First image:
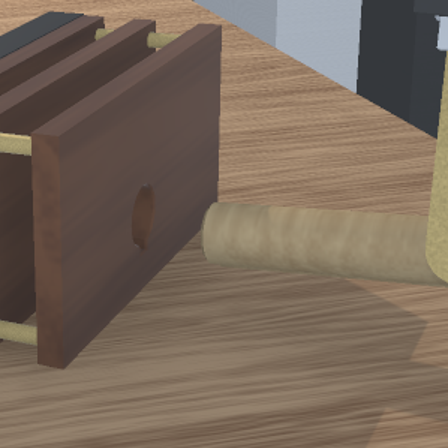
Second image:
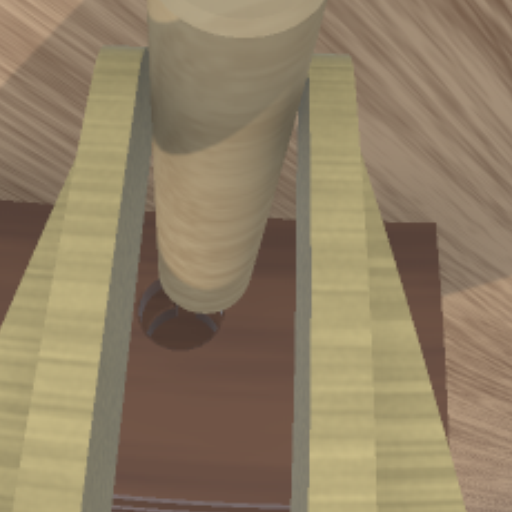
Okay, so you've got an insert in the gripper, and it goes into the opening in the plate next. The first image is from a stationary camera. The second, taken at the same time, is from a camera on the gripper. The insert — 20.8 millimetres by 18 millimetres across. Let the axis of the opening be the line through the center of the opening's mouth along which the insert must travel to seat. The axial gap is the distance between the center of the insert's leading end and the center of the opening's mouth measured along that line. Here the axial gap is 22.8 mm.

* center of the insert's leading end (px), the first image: [210, 232]
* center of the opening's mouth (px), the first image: [143, 215]
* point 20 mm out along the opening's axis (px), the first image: [207, 224]
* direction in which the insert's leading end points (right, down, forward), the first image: [-0.85, -0.07, 0.52]
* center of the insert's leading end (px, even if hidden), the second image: [204, 271]
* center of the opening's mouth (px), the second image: [180, 309]
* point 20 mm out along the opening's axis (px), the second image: [178, 275]
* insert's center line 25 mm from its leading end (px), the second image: [209, 227]
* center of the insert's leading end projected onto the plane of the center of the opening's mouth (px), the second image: [204, 309]
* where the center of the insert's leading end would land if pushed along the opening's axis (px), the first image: [137, 222]
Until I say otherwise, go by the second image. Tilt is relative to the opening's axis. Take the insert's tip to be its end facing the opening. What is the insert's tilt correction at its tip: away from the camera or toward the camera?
The tip needs 5° toward the camera.
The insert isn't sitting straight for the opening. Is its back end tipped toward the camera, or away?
Toward
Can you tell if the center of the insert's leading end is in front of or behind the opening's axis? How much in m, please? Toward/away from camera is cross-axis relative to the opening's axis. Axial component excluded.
0.0003 m in front
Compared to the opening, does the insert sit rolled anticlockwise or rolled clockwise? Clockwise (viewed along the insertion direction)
anticlockwise
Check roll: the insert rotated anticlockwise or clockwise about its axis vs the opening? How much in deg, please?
26° anticlockwise
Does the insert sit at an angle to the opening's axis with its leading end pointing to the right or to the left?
left
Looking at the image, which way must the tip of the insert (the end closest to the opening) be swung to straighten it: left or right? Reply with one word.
right
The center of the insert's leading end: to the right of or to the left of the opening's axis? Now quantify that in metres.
0.0053 m right
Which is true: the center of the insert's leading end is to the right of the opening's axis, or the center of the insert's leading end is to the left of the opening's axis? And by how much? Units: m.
0.0053 m right
